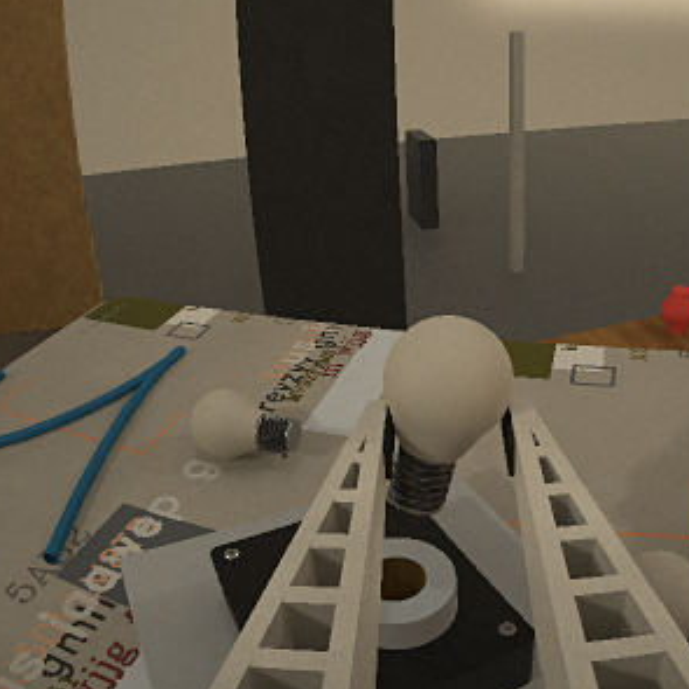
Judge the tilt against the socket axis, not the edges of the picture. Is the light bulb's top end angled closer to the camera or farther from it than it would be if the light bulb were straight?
It's angled farther from the camera.

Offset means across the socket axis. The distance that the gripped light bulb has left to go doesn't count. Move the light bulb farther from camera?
No

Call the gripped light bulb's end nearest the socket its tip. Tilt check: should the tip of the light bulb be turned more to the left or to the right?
right

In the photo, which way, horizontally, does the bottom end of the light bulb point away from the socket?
Left

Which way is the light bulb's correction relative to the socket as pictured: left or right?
Left
